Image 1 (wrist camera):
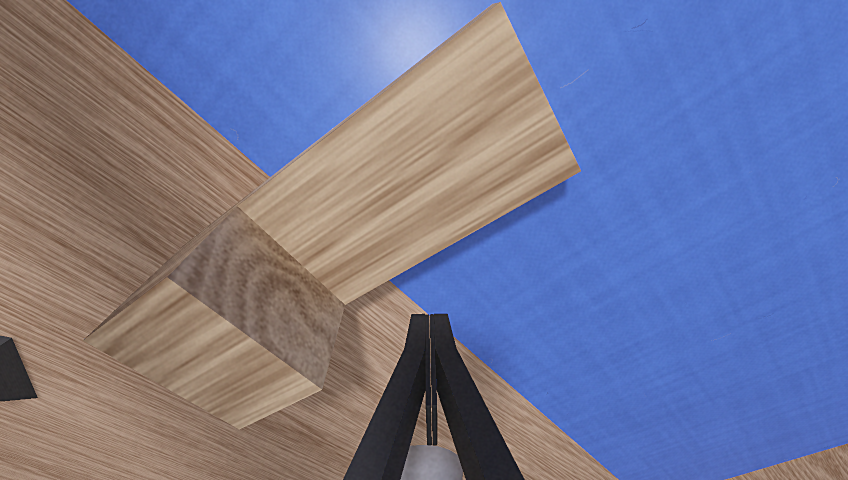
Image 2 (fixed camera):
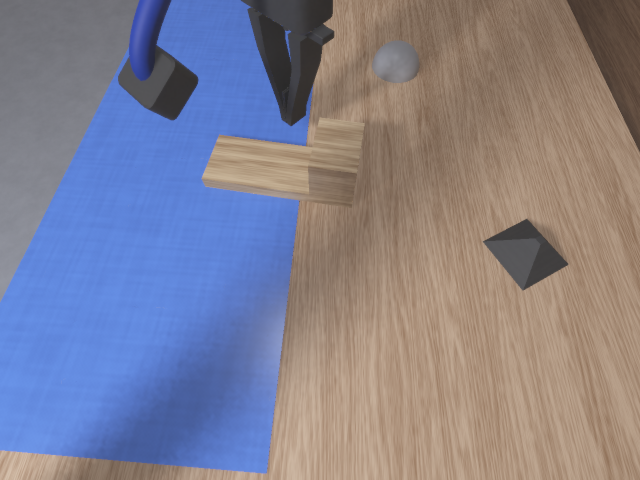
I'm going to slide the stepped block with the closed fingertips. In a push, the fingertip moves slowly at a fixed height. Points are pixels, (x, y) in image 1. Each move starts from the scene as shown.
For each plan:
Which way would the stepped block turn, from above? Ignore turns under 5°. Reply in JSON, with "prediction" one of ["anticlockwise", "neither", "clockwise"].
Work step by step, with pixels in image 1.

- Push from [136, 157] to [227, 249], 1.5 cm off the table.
Center of mass: [305, 260]
Looking along the push, its line passes 2.6 cm right of the center of mass.
Pushing on the right turns it counterclockwise.
Answer: {"prediction": "anticlockwise"}

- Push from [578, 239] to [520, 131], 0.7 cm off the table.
Center of mass: [305, 260]
Looking along the push, its line passes 8.9 cm right of the center of mass.
Pushing on the right turns it counterclockwise.
Answer: {"prediction": "anticlockwise"}

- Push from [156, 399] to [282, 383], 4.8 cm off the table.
Center of mass: [305, 260]
Looking along the push, its line passes 3.2 cm right of the center of mass.
Pushing on the right turns it counterclockwise.
Answer: {"prediction": "anticlockwise"}

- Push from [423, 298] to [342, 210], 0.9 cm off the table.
Center of mass: [305, 260]
Looking along the push, its line passes 2.0 cm right of the center of mass.
Pushing on the right turns it counterclockwise.
Answer: {"prediction": "anticlockwise"}

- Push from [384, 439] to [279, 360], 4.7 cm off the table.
Center of mass: [305, 260]
Looking along the push, its line passes 1.7 cm left of the center of mass.
Pushing on the left turns it clockwise.
Answer: {"prediction": "clockwise"}
